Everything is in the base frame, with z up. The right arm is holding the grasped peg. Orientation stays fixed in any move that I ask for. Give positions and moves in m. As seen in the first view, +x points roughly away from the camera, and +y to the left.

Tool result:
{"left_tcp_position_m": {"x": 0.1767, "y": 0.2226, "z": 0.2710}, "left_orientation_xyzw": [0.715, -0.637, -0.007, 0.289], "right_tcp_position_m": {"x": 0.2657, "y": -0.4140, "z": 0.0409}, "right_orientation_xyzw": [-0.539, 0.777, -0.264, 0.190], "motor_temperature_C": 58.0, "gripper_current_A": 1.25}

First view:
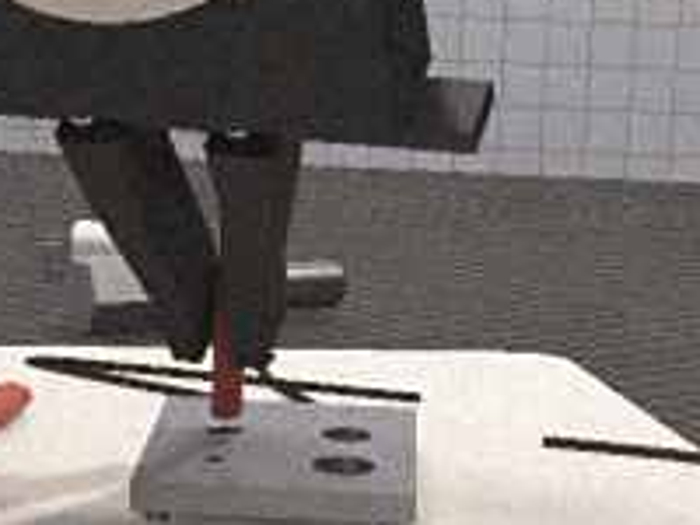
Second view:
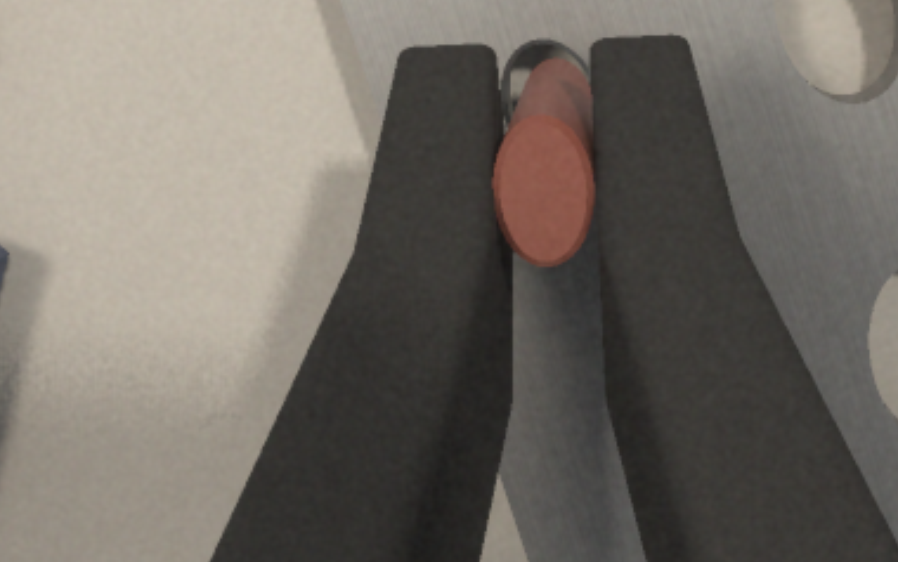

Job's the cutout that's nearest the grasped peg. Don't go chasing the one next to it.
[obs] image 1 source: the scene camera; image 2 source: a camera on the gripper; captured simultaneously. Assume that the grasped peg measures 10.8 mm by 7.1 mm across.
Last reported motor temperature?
58.0 C
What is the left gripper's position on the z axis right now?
0.2710
